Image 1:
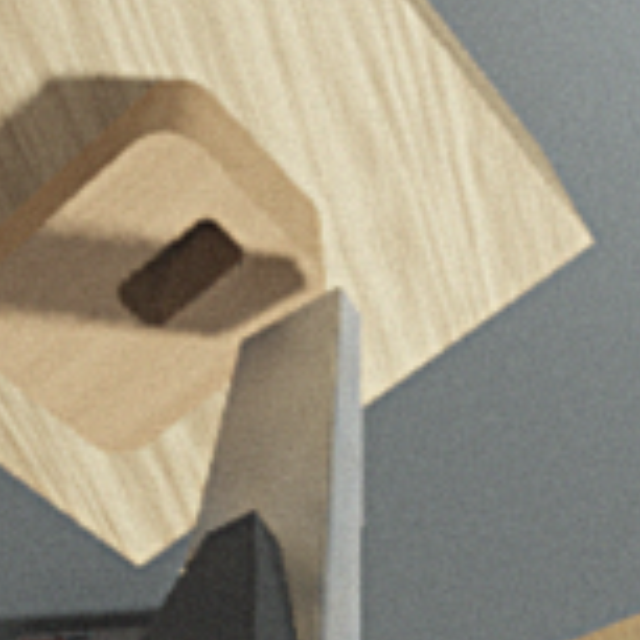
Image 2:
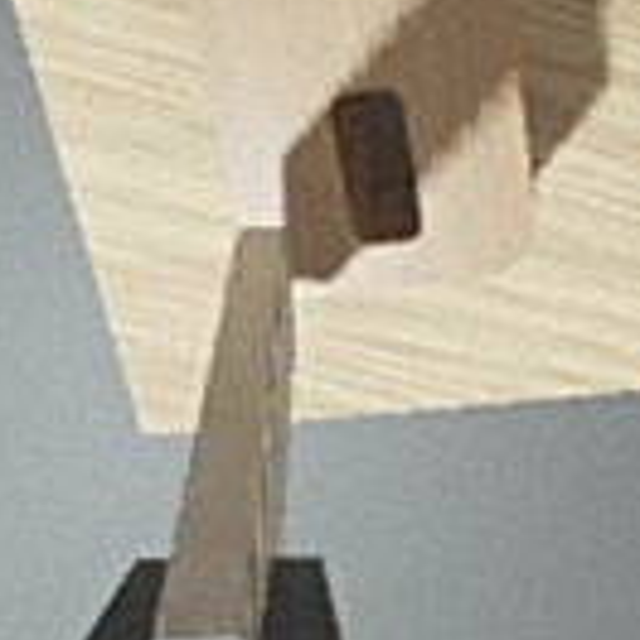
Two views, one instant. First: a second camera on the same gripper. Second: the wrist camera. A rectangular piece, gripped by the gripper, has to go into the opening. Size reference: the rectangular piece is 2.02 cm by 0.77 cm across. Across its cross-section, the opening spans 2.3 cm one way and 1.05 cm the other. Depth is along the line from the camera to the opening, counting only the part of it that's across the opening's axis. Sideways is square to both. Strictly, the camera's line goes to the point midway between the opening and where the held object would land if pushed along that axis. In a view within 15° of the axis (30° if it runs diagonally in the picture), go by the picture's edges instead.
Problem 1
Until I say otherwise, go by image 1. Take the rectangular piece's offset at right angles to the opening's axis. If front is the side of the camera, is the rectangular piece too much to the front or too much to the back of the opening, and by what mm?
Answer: Too much to the back, 3.0 mm.
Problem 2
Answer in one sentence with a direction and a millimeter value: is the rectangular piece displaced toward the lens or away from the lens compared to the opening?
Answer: It is displaced 3.0 mm away from the lens.
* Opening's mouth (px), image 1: (179, 274)
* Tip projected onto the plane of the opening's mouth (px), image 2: (280, 261)
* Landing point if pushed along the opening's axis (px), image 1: (299, 298)
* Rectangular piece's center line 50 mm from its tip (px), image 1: (277, 504)
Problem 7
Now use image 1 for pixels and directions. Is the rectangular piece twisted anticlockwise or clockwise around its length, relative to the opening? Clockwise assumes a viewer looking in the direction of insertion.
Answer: Clockwise
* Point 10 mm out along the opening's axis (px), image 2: (368, 194)
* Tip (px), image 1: (300, 330)
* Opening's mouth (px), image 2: (376, 170)
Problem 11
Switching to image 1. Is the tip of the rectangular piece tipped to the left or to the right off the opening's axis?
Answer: Right
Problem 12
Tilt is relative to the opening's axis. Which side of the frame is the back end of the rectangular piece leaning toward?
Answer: Left
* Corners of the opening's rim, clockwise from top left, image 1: (109, 294), (207, 212), (250, 255), (153, 333)
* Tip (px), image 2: (266, 291)
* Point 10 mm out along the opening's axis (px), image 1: (174, 304)
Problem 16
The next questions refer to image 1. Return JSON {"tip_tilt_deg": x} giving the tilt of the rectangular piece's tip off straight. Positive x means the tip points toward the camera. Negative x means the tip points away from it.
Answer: {"tip_tilt_deg": -6}
